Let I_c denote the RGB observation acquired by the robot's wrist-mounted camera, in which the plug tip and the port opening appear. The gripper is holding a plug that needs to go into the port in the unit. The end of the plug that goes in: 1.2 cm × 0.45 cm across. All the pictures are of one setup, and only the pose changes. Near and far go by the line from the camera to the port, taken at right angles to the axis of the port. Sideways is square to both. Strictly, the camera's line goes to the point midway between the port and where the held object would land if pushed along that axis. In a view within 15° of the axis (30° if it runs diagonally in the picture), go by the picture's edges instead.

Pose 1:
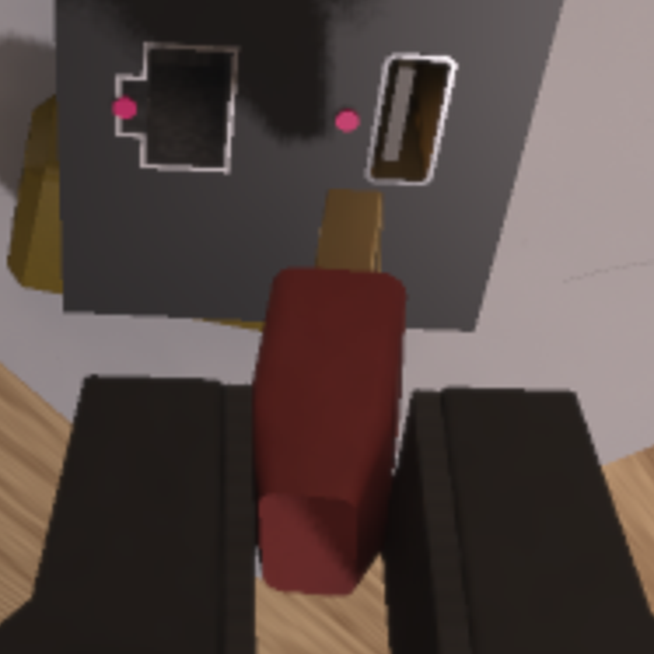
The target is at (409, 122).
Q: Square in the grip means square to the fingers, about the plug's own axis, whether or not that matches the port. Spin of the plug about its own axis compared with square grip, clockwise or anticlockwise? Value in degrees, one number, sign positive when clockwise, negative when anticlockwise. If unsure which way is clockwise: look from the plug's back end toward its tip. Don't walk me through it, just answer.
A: -6
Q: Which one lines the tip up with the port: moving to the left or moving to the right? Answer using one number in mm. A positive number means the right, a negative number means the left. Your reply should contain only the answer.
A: +6
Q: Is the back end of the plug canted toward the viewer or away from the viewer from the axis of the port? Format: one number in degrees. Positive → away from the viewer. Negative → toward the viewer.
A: -2
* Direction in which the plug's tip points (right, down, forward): [0.15, -0.76, 0.64]

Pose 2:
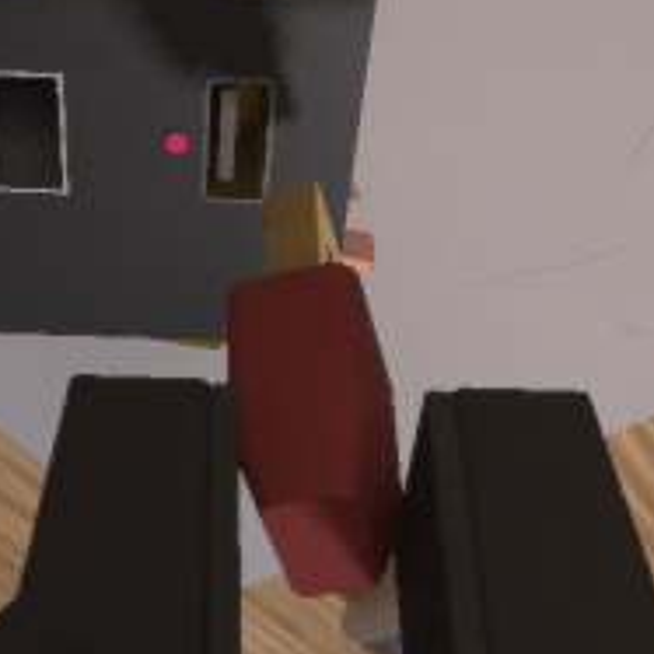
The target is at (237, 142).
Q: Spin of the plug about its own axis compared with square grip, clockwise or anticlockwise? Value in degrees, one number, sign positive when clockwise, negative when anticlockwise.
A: -19
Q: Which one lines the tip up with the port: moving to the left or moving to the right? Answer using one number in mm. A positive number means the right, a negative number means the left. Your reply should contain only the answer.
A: -6
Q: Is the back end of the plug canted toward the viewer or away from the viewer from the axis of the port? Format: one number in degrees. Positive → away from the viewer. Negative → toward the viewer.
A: 0
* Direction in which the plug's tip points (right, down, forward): [0.00, -0.77, 0.63]

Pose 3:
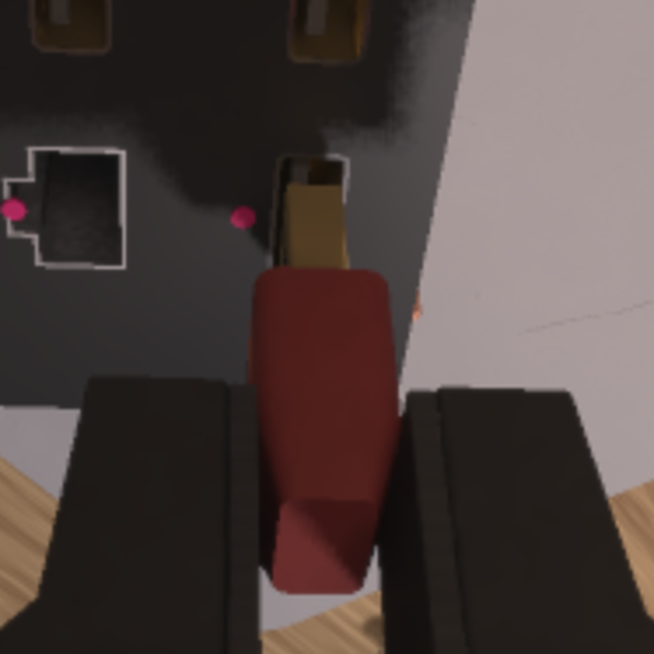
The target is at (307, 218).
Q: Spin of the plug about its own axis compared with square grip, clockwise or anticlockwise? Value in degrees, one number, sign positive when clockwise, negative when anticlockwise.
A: 0
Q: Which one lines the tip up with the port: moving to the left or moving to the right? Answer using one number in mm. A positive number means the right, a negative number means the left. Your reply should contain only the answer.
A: 0
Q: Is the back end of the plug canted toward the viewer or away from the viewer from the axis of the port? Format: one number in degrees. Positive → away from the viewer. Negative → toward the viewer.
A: 0
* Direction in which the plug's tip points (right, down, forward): [0.00, -0.77, 0.63]

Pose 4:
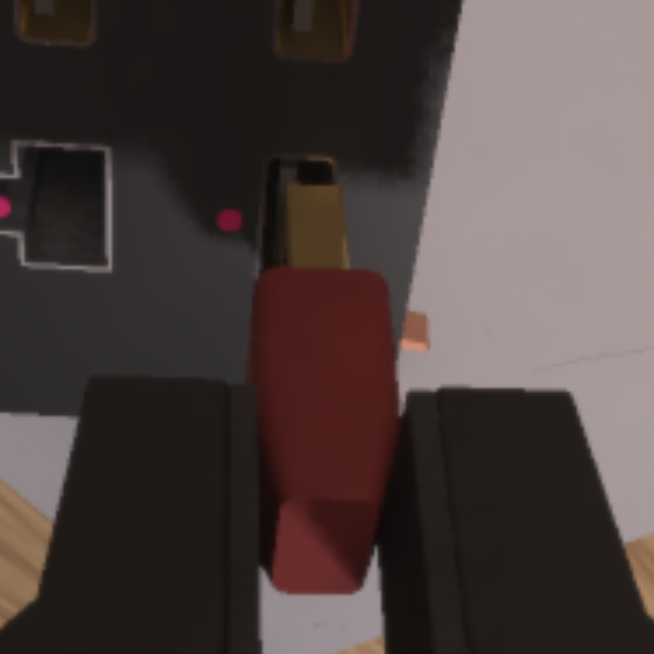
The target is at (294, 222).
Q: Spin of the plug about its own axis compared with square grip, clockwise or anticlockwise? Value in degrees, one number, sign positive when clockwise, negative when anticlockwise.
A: 0
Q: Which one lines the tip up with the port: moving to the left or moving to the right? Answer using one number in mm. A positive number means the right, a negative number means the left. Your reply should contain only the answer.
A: -1
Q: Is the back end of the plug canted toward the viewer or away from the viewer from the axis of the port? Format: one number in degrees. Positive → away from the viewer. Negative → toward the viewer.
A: +2
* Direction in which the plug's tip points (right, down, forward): [0.00, -0.77, 0.63]

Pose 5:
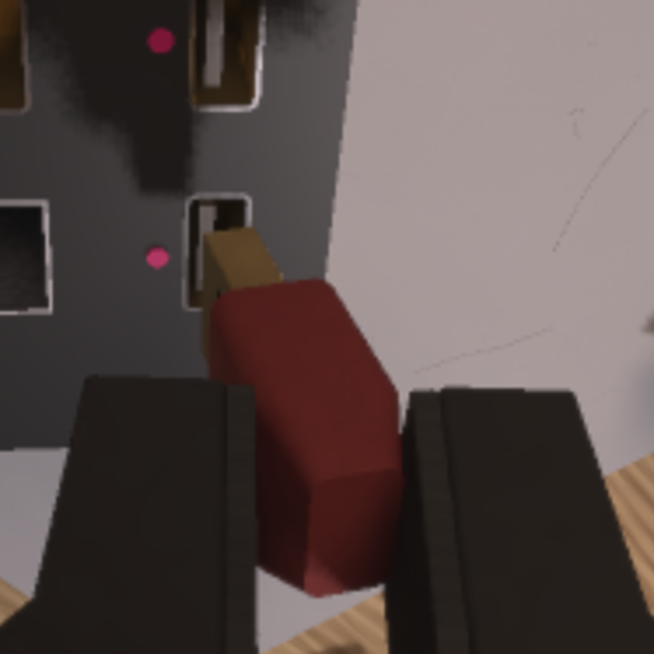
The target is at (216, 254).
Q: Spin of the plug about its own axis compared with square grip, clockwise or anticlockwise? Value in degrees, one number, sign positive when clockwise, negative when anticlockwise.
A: -2
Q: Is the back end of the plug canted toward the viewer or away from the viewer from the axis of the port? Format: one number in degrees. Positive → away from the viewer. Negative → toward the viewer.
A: -5
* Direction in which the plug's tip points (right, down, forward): [-0.28, -0.62, 0.73]

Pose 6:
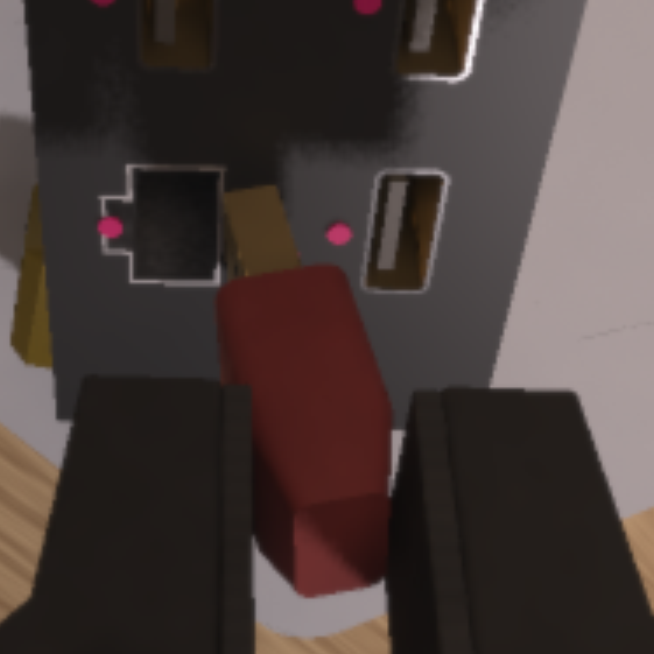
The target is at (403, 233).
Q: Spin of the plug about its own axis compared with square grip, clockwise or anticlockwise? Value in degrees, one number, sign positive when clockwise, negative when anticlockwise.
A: -6
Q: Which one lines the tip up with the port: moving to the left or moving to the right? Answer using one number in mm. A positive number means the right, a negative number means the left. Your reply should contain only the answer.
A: +13
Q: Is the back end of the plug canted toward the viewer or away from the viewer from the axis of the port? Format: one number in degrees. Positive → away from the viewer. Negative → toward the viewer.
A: +1
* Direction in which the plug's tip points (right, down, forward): [-0.19, -0.76, 0.62]

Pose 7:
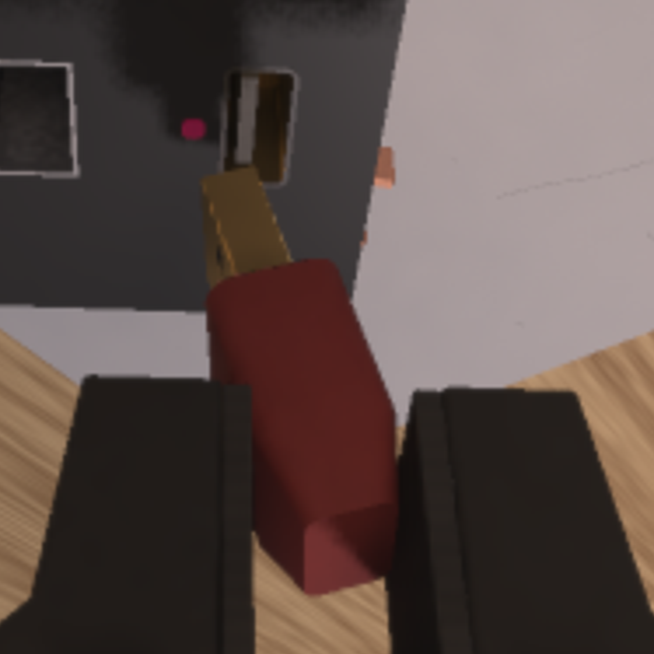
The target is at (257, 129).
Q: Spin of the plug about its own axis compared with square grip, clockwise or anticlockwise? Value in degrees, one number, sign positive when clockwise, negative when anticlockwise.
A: -5
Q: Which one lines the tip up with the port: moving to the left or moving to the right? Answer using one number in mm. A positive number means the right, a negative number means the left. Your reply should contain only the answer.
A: +2
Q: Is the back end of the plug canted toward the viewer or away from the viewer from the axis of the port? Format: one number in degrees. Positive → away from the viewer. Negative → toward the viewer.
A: -1
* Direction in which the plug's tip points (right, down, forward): [-0.26, -0.81, 0.52]

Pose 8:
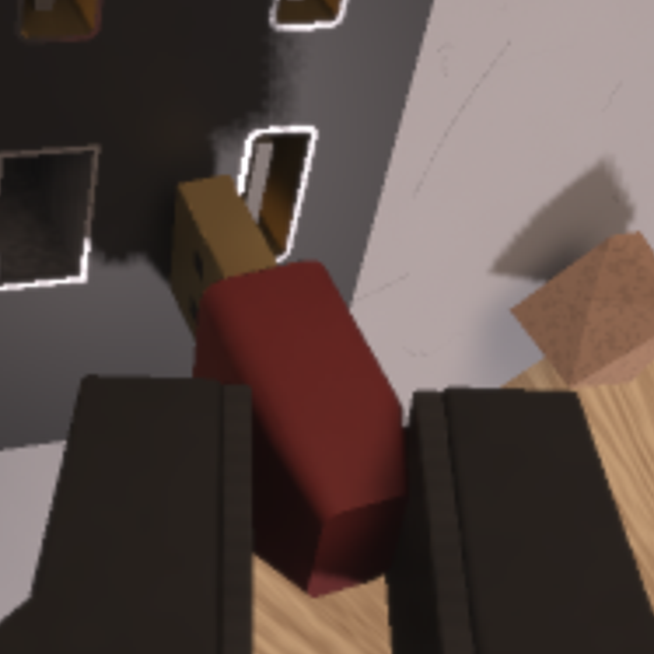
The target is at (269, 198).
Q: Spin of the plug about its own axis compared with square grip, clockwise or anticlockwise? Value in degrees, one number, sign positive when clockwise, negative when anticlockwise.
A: +2
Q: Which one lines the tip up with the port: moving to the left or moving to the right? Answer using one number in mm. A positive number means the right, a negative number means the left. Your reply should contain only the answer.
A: +6
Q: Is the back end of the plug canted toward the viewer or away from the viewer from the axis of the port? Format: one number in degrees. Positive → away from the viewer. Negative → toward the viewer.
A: +7
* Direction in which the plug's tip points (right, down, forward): [-0.36, -0.78, 0.51]
